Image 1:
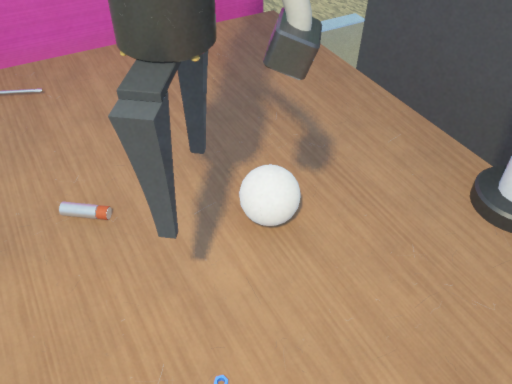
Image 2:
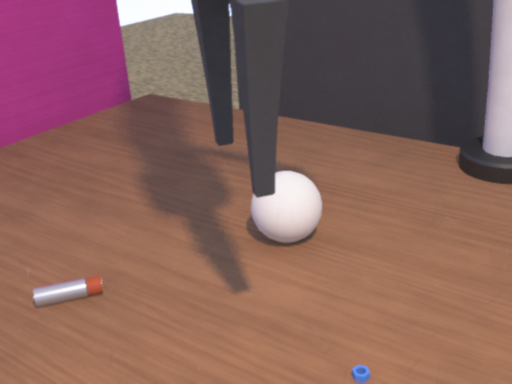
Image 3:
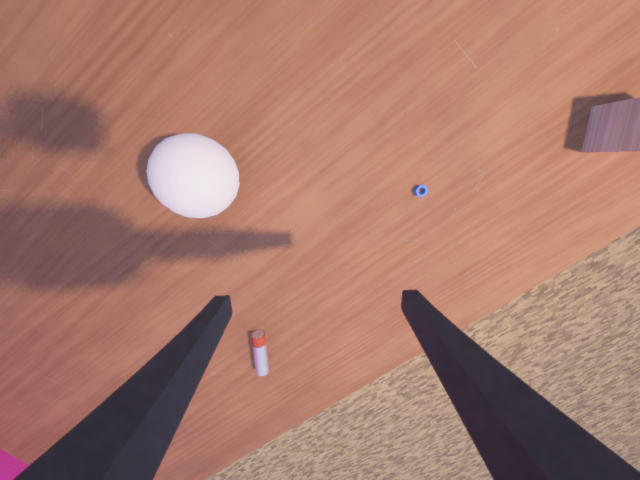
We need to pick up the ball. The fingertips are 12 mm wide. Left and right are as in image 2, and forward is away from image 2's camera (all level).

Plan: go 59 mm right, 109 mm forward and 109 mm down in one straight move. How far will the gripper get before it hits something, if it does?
About 80 mm
